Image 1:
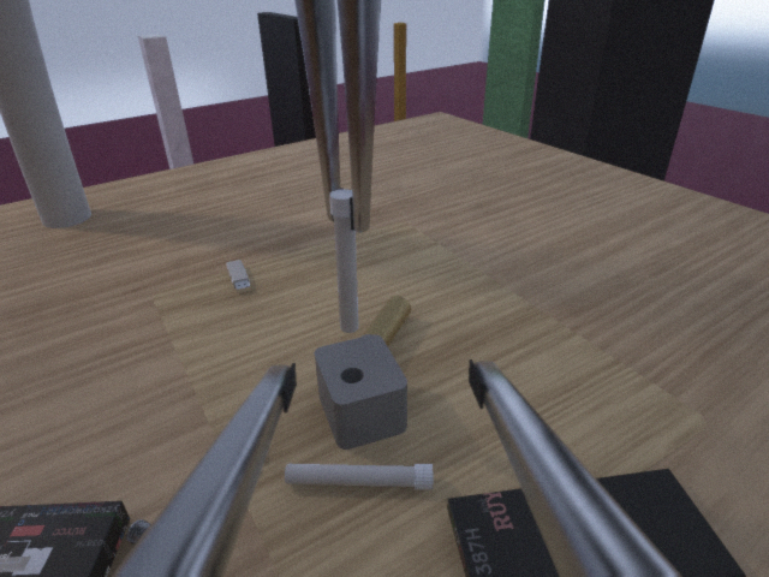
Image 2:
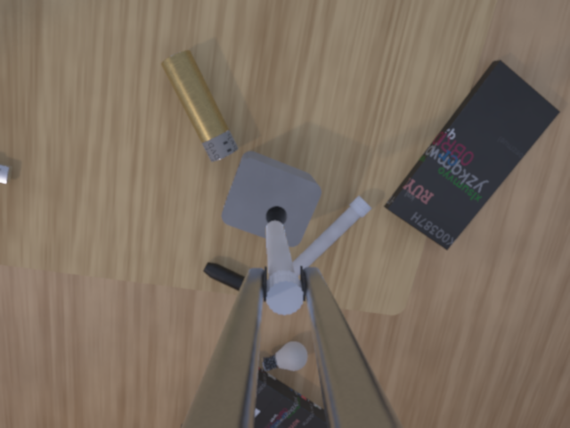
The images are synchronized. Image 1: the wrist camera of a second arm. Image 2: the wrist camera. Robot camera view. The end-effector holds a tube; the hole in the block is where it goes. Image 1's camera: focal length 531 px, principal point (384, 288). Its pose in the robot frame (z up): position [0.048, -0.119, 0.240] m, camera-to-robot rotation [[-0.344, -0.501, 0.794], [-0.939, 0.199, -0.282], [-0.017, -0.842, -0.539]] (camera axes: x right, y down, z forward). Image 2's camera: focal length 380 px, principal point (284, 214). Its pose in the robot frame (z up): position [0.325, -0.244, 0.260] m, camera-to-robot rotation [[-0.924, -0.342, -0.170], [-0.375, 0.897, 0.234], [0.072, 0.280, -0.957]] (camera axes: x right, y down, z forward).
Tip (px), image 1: (349, 328)

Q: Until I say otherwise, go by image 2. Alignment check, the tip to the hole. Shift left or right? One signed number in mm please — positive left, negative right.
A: -2.3
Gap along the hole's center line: 33.6 mm
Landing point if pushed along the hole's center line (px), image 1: (352, 371)
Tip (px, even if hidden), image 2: (274, 229)

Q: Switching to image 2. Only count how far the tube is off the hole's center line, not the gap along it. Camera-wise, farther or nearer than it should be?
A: Nearer

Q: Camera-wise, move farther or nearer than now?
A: Farther
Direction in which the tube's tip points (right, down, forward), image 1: [0.00, 0.85, 0.53]
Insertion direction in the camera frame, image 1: [0.02, 0.84, 0.54]
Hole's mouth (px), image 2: (276, 216)

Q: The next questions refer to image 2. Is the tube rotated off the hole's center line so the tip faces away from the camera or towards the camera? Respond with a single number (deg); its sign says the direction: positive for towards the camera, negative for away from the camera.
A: -1
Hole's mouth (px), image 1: (352, 375)
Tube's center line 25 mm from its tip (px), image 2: (277, 244)
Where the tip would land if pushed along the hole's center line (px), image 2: (272, 213)

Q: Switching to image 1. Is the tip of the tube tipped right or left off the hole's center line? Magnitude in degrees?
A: Left, 1°
